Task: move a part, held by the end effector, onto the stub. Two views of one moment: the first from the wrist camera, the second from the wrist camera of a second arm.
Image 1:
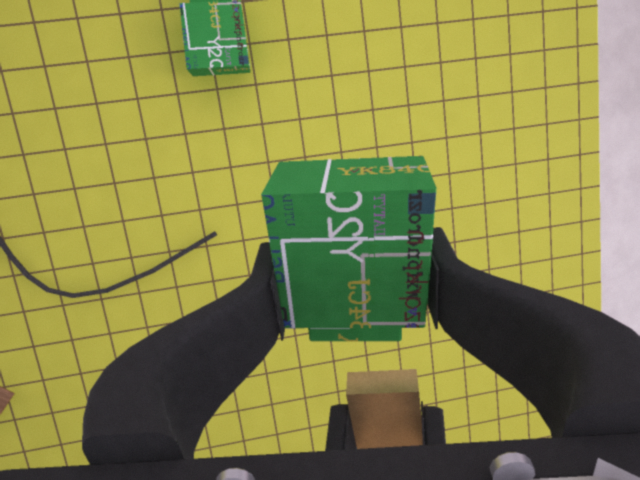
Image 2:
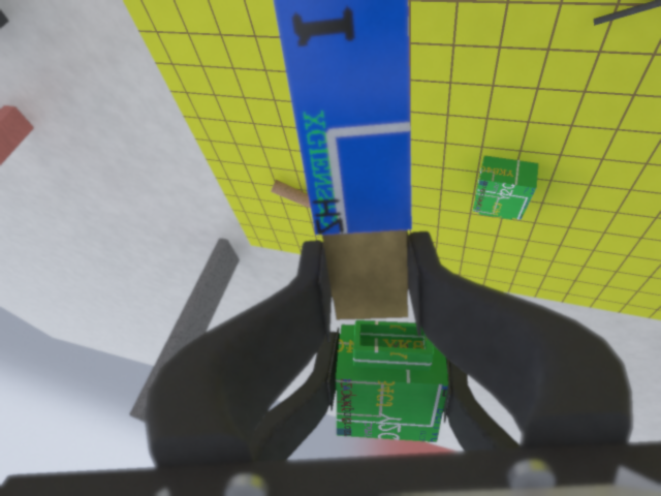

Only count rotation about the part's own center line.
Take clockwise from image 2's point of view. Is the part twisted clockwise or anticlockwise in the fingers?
anticlockwise
